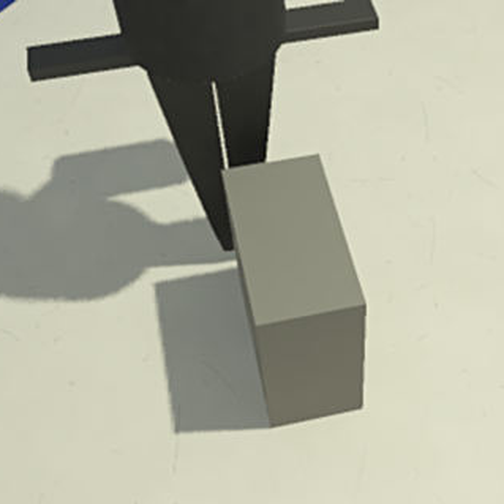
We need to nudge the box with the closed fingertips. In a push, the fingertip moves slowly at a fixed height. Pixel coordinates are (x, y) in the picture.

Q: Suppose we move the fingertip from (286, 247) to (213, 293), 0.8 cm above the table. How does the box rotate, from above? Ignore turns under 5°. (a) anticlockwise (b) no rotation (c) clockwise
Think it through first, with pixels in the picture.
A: In the picture, it goes mostly left.
The center of mass is at (294, 293). Projected to the push's height, it's at (297, 334).
The push's line passes above the center of mass.
Pushing left, above the center of mass, turns it counterclockwise.
Answer: a
